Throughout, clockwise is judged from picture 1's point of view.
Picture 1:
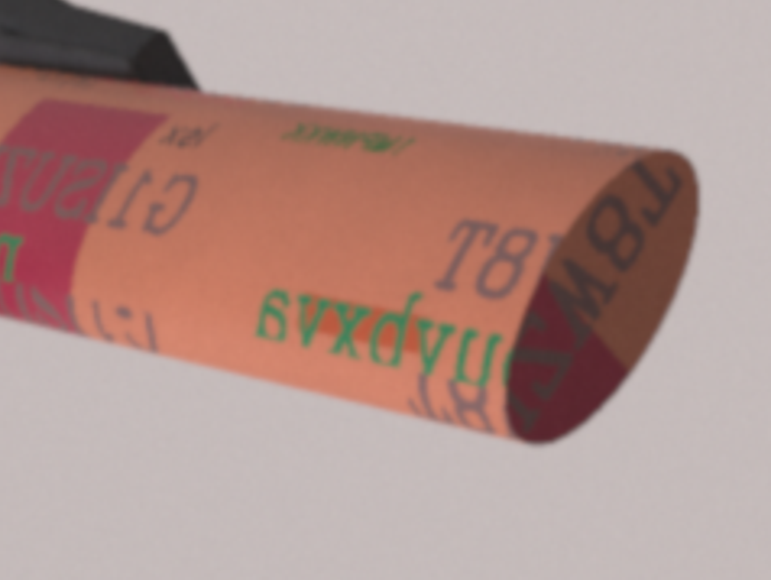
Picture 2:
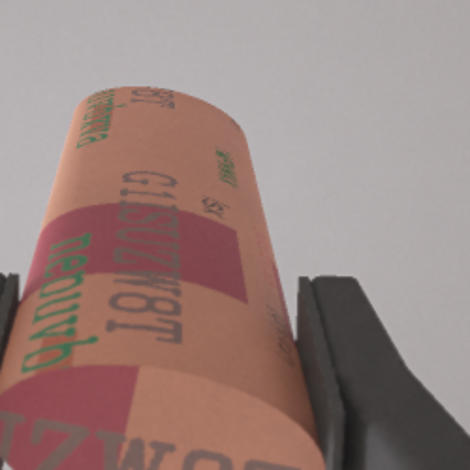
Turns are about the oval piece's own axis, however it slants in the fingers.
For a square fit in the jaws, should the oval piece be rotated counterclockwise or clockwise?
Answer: Clockwise
